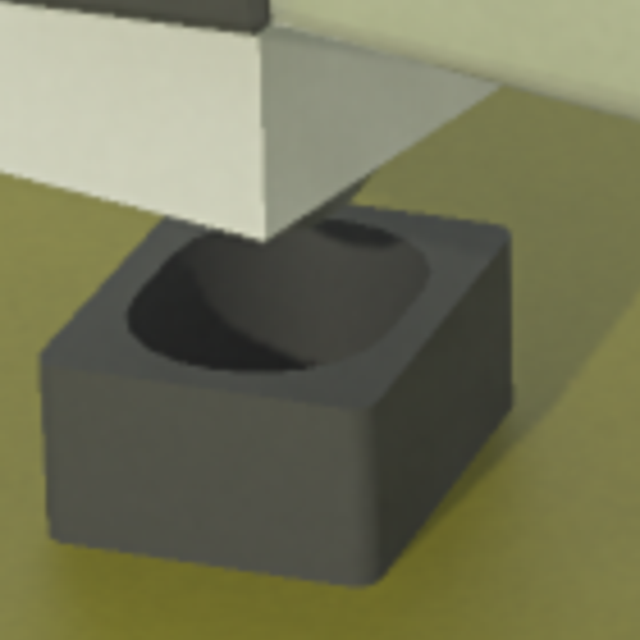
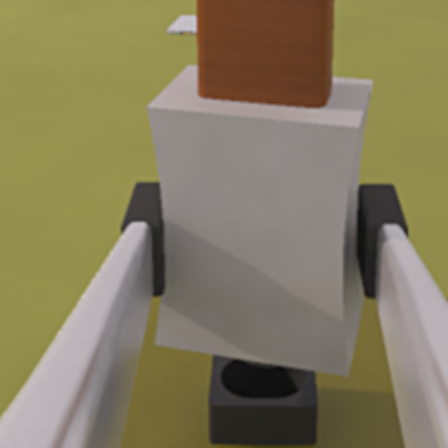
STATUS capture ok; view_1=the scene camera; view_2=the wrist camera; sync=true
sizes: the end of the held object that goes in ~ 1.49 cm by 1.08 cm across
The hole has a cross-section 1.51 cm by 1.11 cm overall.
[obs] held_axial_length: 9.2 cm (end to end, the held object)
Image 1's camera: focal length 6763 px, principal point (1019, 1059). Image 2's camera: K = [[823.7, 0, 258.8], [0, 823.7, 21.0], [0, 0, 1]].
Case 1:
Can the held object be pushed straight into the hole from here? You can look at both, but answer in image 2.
Not yet. Turn the held object 13° counterclockwise, as seen from its back end. Then slide it straight in.
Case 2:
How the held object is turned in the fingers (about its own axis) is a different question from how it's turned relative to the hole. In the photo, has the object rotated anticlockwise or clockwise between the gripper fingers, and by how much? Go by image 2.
It has rotated 13° clockwise between the fingers.
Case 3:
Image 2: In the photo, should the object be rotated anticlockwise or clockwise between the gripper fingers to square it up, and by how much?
It should be rotated 13° anticlockwise between the fingers.
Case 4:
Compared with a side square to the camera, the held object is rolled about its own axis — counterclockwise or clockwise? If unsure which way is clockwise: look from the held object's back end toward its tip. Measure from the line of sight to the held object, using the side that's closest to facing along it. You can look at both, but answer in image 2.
Clockwise
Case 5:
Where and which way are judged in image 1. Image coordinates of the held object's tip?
(278, 200)
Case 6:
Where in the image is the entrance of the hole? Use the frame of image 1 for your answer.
(279, 293)
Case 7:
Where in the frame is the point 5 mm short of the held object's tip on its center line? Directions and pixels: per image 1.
(274, 87)
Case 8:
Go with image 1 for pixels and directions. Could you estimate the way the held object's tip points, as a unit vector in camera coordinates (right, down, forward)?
[-0.03, 0.85, 0.52]
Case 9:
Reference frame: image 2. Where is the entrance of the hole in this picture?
(263, 376)
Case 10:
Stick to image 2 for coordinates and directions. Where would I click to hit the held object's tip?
(263, 356)
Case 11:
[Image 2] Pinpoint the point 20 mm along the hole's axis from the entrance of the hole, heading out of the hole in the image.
(264, 276)
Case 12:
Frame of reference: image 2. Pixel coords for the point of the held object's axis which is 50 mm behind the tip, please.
(265, 86)
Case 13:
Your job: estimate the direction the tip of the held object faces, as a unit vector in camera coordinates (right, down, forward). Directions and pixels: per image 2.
[0.00, 0.96, 0.27]
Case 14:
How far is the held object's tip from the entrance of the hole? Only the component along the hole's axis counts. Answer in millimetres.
4.2 mm
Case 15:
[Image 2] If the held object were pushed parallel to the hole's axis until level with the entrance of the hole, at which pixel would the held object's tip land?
(263, 376)
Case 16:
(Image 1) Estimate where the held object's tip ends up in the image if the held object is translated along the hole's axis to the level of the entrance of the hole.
(281, 293)
